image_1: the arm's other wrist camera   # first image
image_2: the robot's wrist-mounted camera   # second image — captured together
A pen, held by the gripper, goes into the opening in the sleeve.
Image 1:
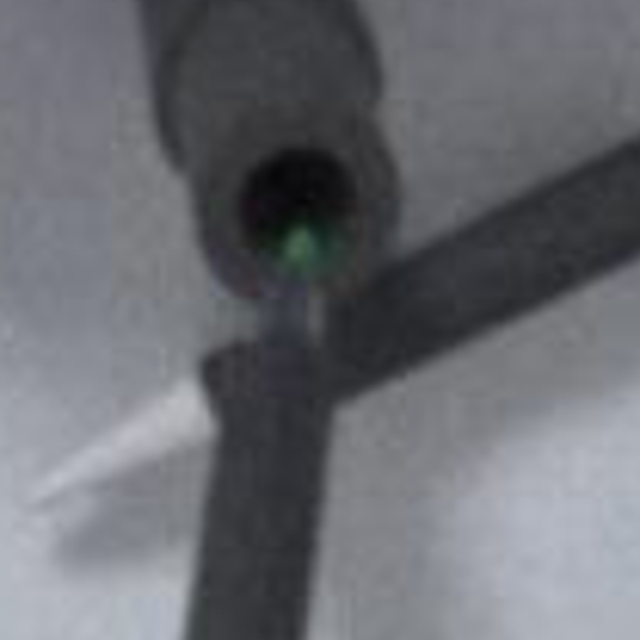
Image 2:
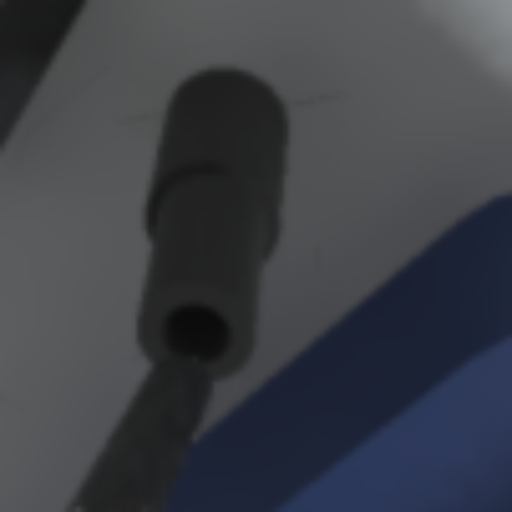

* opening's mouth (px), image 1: x=297, y=210
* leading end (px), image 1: x=302, y=234
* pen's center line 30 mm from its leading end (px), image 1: x=260, y=527
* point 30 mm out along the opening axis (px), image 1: x=339, y=365
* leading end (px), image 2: x=193, y=358
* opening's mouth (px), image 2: x=195, y=334
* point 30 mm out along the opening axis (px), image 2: x=174, y=475
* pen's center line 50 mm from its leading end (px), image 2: x=135, y=474
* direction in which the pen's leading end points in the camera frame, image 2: [0.00, -0.37, 0.93]
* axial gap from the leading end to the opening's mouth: 5.6 mm
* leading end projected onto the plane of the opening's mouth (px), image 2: x=197, y=334
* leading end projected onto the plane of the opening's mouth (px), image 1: x=295, y=209

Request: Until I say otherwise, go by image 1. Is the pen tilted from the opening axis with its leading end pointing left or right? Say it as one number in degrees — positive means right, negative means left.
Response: +14

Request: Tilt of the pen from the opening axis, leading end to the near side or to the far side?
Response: near side

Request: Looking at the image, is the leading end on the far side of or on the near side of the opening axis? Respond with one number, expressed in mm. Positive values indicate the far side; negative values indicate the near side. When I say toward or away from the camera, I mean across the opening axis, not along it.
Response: -0.1
